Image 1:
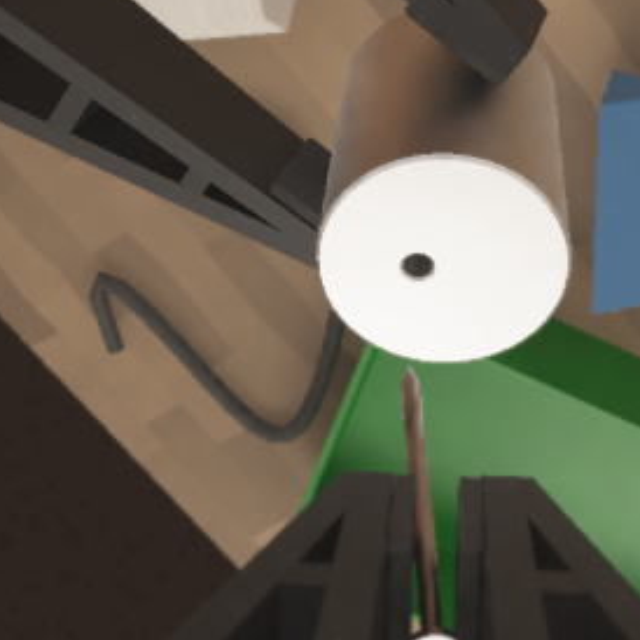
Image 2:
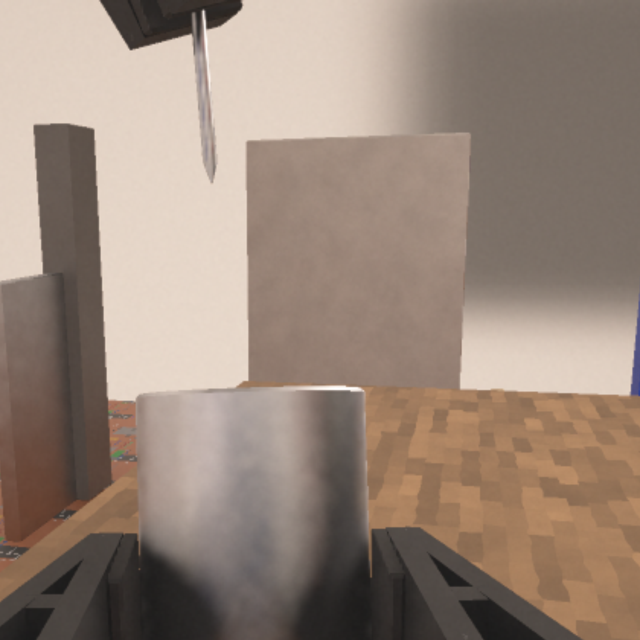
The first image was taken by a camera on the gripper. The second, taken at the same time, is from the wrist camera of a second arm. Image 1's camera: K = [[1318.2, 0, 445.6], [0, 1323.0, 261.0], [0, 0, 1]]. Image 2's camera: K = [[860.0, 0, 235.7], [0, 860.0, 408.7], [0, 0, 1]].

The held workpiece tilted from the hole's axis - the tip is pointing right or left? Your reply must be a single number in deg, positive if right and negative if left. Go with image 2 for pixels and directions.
3.2
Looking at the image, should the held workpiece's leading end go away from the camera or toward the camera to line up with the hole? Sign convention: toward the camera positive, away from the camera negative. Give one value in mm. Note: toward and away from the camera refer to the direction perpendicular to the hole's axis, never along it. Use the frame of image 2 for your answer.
-4.3
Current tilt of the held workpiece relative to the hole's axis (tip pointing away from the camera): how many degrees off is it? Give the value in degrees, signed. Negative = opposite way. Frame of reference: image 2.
-4.6
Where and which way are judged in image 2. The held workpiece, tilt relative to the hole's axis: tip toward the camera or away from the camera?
toward
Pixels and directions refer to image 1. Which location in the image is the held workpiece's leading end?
(408, 366)
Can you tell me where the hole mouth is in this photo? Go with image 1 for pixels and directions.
(417, 267)
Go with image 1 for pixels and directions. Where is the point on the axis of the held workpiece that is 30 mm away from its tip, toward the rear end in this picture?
(428, 591)
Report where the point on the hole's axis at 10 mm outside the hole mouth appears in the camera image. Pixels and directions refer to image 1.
(414, 317)
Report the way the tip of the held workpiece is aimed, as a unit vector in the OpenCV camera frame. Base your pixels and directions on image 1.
[-0.08, -0.59, 0.81]
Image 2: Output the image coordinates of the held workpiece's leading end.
(211, 183)
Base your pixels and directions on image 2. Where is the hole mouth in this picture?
(264, 390)
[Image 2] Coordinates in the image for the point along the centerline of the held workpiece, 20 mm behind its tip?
(199, 41)
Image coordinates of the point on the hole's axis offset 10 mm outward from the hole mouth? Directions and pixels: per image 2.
(262, 318)
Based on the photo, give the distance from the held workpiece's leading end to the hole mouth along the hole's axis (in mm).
28.0 mm
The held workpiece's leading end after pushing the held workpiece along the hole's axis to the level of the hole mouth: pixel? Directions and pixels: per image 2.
(217, 391)
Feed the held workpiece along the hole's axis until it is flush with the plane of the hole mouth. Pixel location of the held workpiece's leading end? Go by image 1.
(418, 216)
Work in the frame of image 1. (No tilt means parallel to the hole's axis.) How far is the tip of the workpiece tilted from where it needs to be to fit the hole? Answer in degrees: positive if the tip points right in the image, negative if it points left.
-5.6°
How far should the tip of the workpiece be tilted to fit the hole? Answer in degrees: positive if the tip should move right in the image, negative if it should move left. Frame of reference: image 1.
+5.6°
